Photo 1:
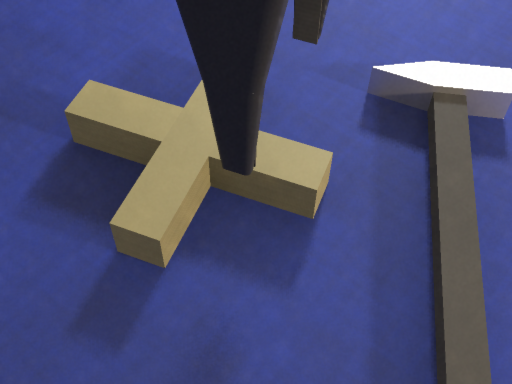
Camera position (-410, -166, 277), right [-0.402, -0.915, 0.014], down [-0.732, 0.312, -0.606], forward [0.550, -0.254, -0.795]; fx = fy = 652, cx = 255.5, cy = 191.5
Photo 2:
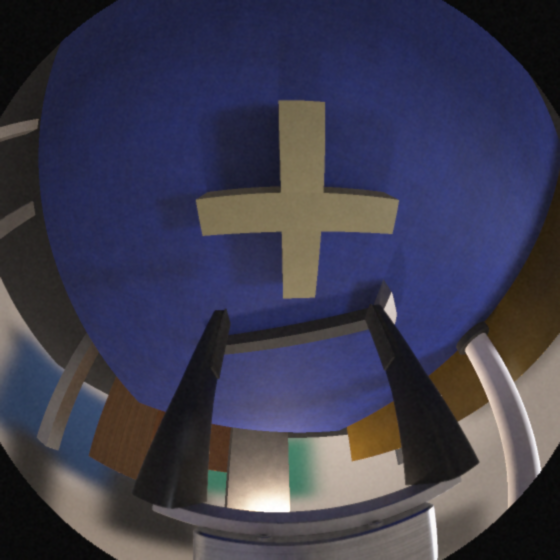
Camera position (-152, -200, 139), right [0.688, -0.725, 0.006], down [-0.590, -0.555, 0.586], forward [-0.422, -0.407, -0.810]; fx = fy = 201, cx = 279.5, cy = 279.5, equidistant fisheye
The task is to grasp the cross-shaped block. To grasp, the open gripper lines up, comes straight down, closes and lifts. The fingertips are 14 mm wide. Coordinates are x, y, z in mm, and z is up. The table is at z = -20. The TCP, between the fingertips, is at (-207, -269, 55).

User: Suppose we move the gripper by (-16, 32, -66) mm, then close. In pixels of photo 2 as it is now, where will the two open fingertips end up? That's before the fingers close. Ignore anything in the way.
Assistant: (204, 252) and (304, 248)

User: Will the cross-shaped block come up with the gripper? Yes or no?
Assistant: No

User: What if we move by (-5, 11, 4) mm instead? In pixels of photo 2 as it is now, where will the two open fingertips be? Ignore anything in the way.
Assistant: (208, 315) and (353, 312)

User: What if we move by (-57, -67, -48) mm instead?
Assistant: (259, 339) and (338, 336)

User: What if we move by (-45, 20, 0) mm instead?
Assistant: (174, 331) and (294, 333)

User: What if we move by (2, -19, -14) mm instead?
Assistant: (256, 313) and (375, 308)

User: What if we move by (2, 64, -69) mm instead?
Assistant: (187, 214) and (293, 206)

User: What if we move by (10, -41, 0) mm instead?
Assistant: (287, 338) and (400, 329)

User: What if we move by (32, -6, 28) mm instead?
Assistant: (267, 332) and (431, 318)

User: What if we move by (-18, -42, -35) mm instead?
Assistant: (264, 320) and (360, 316)
